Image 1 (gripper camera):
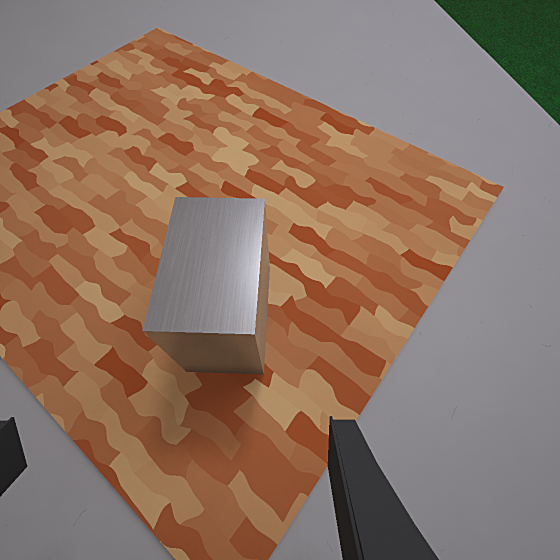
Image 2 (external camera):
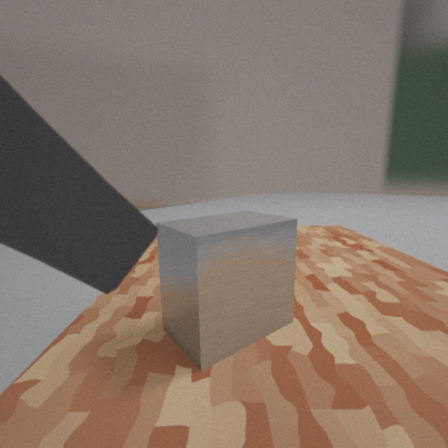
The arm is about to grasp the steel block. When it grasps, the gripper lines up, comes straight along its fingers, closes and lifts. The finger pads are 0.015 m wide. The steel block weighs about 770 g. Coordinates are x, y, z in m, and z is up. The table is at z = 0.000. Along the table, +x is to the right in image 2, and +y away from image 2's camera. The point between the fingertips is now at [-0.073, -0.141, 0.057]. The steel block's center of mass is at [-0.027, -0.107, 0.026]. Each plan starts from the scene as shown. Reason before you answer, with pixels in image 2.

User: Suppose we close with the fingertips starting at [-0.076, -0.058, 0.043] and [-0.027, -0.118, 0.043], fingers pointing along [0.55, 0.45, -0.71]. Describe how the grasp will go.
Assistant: Open fingertips: [151, 221] and [227, 246]
Their height above the table: 0.043 m
Way in: a finger hits the steel block at [188, 233].
Answer: A finger hits the steel block on the way in.

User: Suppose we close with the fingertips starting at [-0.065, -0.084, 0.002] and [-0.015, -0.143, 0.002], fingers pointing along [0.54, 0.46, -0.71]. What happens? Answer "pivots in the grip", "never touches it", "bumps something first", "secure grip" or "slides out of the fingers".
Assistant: Open fingertips: [163, 300] and [264, 378]
Their height above the table: 0.002 m
Way in: a finger hits the table at [248, 396].
Answer: bumps something first
